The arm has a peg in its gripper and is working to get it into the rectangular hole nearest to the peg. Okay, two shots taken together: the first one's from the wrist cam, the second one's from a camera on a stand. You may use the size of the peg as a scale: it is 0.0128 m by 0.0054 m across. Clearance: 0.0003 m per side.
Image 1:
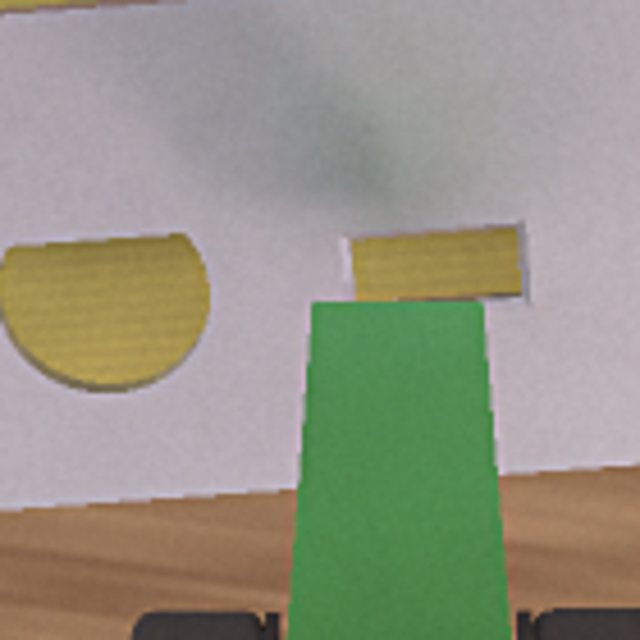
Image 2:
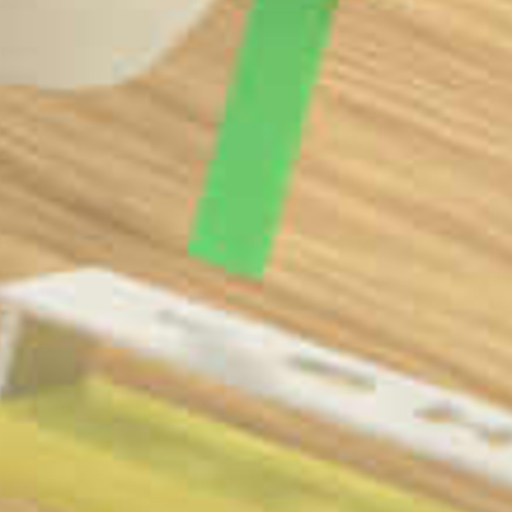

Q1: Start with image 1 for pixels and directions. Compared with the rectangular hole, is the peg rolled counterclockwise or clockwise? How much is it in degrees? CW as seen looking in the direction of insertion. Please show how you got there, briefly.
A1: Across its leading end, its midline runs from [312, 335] to [482, 334]
Matched to the rectangular hole, that would run from [312, 341] to [482, 328]
So it's rolled about 4° clockwise
Answer: 4° clockwise
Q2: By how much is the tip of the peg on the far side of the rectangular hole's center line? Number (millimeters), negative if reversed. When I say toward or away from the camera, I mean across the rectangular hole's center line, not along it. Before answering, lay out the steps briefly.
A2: Image 1: leading end at [397, 334], rectangular hole at [436, 272]
Image 2: leading end at [224, 265], rectangular hole at [191, 324]
Let g be the gap along the axis, d the offset away from image 1's camera, and s the offset to the right in image 1
s ≈ -3.1 mm
In image 1 it looks 4.6 mm out along the axis: 0.38 g + 0.92 d + 0.02 s = 4.6
In image 2 it looks 11.3 mm out along the axis: 0.98 g + 0.19 d + 0.09 s = 11.3
Solving: g = 11.8 mm, d = 0.2 mm
Answer: 0.2
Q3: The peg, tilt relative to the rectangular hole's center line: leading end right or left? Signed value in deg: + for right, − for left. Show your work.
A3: Leading end at [397, 334]
30 mm back along its center line: [398, 526]
If it were straight, that would be at [398, 526]
The difference has a component of 0.0 px left
At about 15.67 px/mm, that's 0.0 / 15.67 = 0.0 mm
Its tail end leans asin(0.0 / 30) = 0° that way
Answer: 0
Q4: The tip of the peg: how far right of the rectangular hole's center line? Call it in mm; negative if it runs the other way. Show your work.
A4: Leading end at [397, 334], rectangular hole at [436, 272]
Gap along the axis ≈ 11.8 mm
Pushed straight in, it lands at [397, 274]
Its miss has a component of 38.9 px left
Scale that way ≈ 12.59 px/mm
Offset = 38.9 / 12.59 = 3.1 mm
Answer: -3.1
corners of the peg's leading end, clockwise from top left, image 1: [312, 301], [483, 301], [482, 367], [313, 368]
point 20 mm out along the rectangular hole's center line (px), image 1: [440, 378]
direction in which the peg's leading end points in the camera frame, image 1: [-0.01, -0.32, 0.95]
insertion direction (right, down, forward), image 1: [-0.01, -0.32, 0.95]
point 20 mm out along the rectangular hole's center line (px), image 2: [220, 214]
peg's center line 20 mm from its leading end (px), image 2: [254, 153]
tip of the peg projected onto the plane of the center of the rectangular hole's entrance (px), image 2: [207, 330]
